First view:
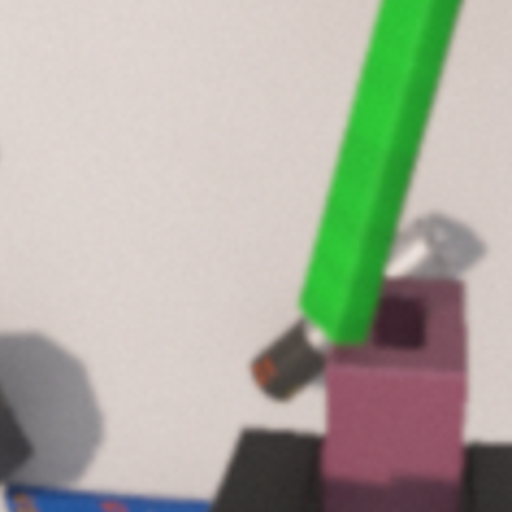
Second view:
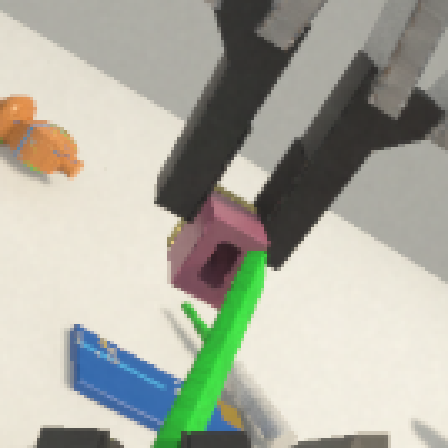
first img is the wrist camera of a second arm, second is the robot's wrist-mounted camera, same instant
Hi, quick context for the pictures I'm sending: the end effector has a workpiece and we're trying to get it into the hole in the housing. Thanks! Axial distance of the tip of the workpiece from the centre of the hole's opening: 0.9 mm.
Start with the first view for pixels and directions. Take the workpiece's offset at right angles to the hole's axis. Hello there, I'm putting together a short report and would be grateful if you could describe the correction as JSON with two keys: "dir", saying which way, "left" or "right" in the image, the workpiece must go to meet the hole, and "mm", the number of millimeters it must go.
{"dir": "right", "mm": 6}
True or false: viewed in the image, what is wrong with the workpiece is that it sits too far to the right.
False
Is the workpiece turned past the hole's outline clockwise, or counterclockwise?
counterclockwise
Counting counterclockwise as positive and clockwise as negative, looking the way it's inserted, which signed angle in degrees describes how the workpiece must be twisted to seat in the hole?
-29°
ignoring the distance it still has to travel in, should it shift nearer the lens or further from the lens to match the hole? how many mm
further from the lens, 3 mm
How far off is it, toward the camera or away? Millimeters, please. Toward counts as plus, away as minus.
+3 mm
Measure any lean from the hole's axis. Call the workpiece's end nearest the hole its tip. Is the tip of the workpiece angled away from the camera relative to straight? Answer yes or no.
no
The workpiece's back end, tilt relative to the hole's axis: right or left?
Right
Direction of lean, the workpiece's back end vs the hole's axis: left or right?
Right
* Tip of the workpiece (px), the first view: [330, 323]
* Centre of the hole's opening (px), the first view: [400, 319]
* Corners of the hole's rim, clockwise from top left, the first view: [376, 292], [427, 295], [426, 348], [371, 345]
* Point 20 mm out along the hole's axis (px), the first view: [412, 104]
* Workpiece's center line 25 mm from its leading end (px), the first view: [410, 36]
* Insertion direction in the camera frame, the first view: [-0.06, 0.94, 0.34]
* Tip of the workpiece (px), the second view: [255, 269]
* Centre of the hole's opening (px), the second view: [219, 265]
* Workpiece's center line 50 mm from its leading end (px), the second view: [184, 426]
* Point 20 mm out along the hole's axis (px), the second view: [229, 309]
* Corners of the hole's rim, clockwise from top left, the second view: [221, 239], [243, 251], [218, 290], [196, 278]
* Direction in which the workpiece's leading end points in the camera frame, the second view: [0.29, -0.30, 0.91]
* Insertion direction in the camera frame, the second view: [0.00, -0.24, 0.97]
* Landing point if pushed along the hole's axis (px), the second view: [255, 267]
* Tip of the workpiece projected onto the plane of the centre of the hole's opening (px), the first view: [330, 332]
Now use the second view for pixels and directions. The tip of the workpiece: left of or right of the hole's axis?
Right
